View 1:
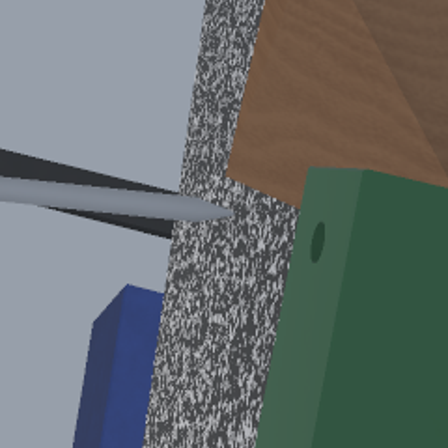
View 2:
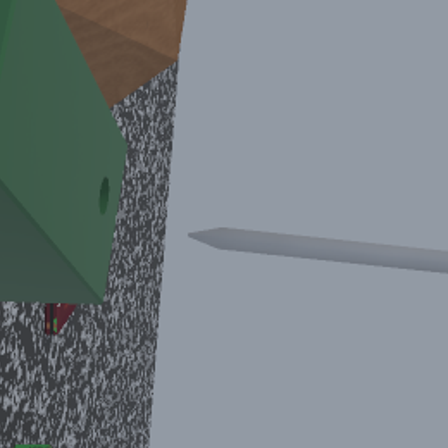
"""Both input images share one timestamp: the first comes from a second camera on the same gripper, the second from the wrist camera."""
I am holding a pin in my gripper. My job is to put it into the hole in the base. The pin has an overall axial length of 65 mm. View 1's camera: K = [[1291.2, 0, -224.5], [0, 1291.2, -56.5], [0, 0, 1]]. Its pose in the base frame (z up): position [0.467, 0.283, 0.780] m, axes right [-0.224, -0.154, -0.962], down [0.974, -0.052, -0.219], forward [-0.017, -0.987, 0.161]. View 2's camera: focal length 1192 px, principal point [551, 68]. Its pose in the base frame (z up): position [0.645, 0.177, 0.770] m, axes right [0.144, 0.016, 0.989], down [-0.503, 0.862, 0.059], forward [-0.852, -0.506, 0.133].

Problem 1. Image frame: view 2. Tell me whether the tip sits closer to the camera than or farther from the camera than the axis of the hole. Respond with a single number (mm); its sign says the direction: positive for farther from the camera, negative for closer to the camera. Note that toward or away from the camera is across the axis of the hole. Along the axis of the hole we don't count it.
-0.5

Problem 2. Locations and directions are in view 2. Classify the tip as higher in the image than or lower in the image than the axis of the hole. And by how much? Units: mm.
4.9 mm lower

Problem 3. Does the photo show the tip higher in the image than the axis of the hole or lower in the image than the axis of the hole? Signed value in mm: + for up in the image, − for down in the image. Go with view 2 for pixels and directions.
-4.9

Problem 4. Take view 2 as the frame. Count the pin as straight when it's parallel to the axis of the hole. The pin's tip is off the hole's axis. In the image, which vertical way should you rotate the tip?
Down

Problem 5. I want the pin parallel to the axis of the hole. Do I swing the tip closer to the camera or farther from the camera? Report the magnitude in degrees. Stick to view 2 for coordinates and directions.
9 degrees closer

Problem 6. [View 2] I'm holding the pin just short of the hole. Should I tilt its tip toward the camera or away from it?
Toward the camera.
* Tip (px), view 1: [233, 213]
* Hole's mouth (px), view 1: [317, 242]
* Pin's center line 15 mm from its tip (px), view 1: [113, 200]
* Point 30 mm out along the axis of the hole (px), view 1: [82, 183]
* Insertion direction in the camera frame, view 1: [0.96, 0.22, -0.16]
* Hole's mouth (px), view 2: [104, 195]
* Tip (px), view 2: [187, 234]
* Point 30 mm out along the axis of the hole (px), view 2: [322, 205]
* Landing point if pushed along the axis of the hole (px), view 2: [100, 231]
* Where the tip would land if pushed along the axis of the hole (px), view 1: [330, 237]

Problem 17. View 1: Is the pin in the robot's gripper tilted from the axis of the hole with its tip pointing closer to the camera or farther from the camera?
Farther
